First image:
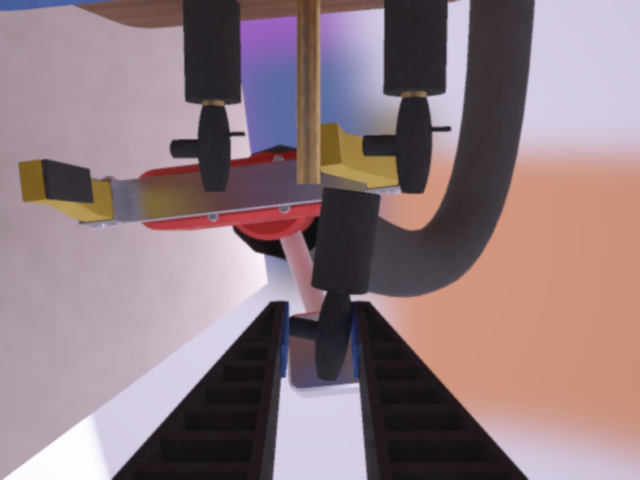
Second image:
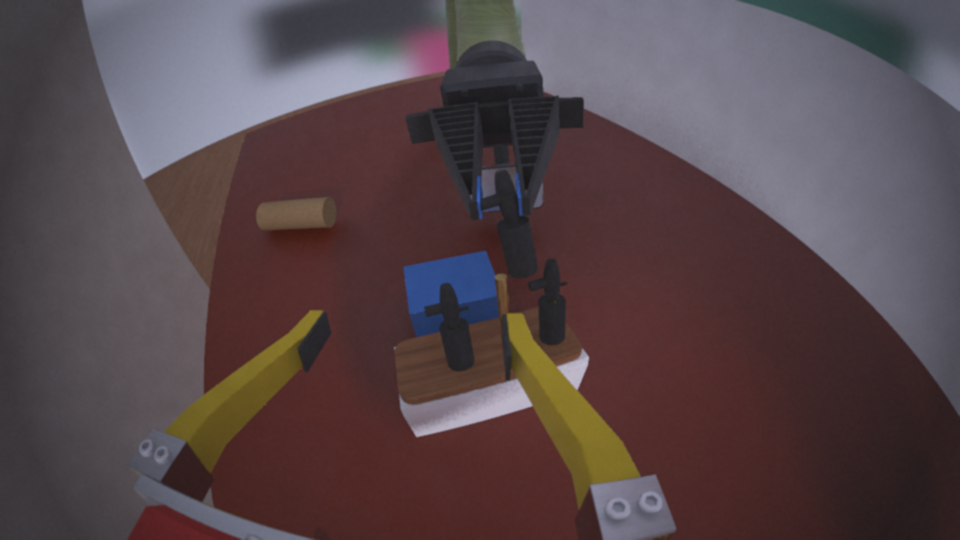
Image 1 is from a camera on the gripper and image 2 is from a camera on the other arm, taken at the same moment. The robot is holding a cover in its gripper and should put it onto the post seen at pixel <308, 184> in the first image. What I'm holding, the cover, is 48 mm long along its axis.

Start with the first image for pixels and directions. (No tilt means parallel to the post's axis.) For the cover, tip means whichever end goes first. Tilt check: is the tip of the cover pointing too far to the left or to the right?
right

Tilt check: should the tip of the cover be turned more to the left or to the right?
left

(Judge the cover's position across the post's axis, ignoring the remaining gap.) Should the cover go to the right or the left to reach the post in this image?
The left

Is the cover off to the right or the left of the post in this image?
The right
